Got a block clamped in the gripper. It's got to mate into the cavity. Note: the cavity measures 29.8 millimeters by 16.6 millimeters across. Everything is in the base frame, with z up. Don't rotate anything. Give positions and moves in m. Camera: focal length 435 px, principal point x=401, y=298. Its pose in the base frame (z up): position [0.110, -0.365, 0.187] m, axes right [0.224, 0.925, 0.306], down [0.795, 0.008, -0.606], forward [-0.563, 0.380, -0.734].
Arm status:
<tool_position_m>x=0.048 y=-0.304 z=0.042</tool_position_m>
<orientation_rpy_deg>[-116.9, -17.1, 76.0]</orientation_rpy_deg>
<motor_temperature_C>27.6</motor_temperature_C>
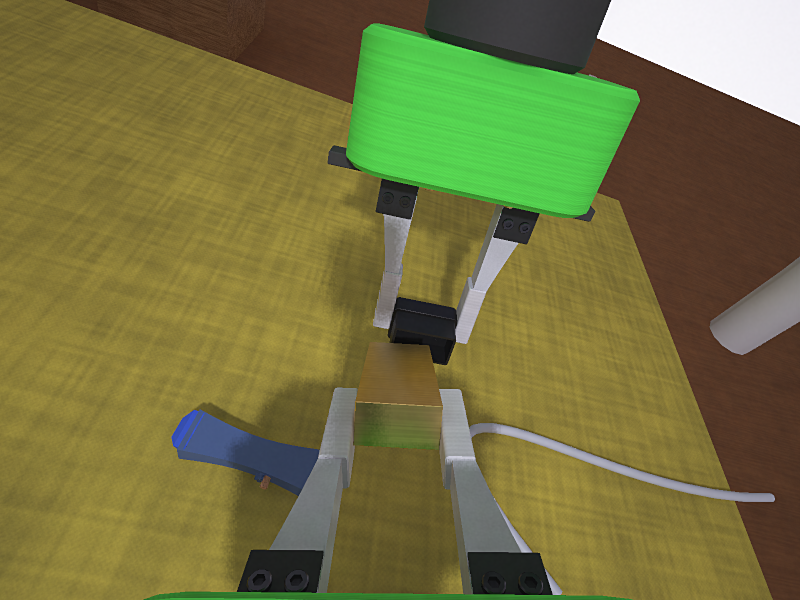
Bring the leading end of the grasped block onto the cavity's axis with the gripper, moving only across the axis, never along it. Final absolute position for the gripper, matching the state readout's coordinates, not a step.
x=0.053 y=-0.292 z=0.041
